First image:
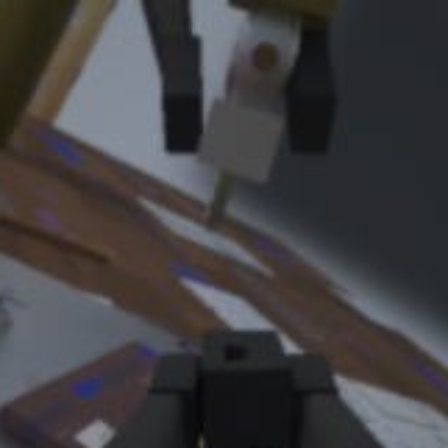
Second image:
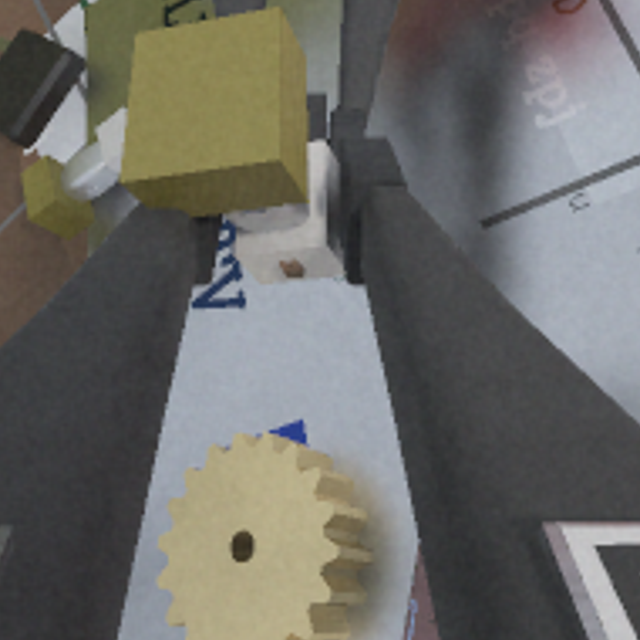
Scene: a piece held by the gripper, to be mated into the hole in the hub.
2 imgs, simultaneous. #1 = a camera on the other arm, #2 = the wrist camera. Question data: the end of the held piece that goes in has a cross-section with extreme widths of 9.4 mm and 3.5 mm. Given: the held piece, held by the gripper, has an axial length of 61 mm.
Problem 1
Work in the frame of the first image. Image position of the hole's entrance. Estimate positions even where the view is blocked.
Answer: [236, 352]

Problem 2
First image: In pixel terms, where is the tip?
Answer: [210, 231]

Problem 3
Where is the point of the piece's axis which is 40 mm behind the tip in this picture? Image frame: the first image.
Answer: [264, 52]

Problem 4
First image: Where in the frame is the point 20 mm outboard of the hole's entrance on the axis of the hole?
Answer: [235, 241]

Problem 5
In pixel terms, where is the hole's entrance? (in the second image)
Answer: [300, 126]

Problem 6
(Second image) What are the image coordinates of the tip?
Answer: [324, 255]

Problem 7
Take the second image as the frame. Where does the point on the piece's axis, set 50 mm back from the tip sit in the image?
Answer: [232, 131]

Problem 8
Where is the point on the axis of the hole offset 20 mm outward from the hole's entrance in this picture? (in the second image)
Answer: [302, 78]

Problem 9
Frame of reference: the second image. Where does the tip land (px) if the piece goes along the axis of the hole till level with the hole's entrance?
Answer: [320, 285]

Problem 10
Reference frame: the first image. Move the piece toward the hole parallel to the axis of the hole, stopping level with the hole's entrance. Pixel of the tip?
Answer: [210, 302]

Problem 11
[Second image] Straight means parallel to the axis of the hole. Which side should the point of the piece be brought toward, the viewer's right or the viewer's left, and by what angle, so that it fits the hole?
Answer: The viewer's left, 17°

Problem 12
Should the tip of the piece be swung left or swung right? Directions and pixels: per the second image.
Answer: It should be swung left.

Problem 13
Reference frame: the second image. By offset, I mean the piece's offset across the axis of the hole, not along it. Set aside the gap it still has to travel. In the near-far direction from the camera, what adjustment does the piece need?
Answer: Move it farther from the camera.

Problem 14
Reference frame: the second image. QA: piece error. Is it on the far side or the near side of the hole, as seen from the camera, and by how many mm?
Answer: Near side, 36.5 mm

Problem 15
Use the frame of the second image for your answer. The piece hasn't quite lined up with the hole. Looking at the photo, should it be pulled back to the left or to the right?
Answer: It should be pulled back to the left.

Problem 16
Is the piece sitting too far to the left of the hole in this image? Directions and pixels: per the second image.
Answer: No

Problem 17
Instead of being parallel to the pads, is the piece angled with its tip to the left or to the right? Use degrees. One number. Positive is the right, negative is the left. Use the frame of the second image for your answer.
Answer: 17
